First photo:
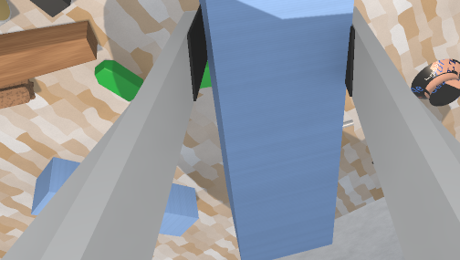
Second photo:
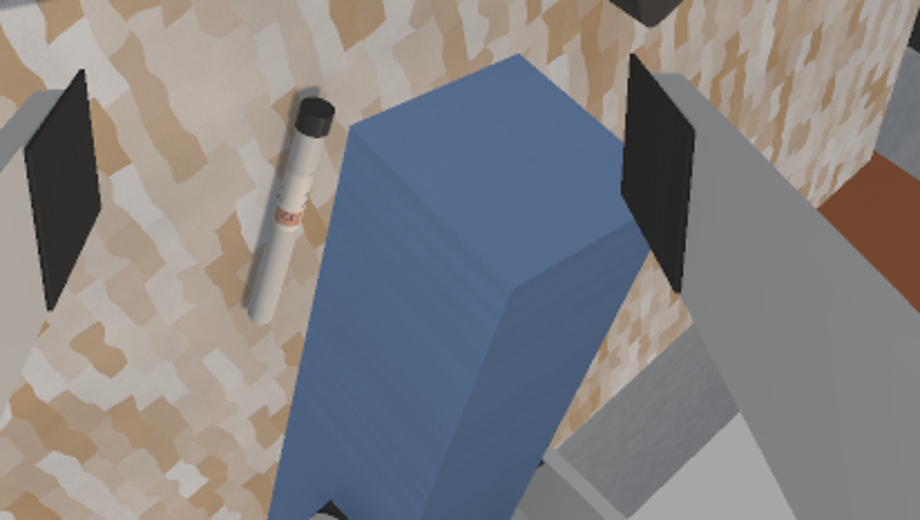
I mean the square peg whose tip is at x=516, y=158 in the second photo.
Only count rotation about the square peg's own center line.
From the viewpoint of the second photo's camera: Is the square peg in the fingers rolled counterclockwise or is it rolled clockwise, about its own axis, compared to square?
clockwise
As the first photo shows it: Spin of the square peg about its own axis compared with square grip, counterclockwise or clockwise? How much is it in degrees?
13.0° counterclockwise
